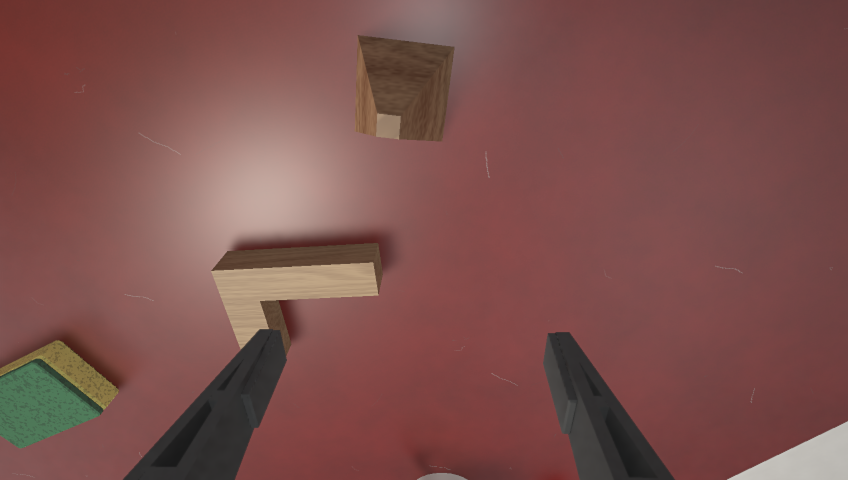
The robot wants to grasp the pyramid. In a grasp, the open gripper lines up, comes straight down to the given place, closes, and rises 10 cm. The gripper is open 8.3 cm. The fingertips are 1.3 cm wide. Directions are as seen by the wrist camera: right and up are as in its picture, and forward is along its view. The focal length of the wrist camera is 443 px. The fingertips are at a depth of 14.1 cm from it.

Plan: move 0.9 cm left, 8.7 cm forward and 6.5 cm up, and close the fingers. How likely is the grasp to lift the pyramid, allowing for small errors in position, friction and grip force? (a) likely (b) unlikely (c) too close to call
b
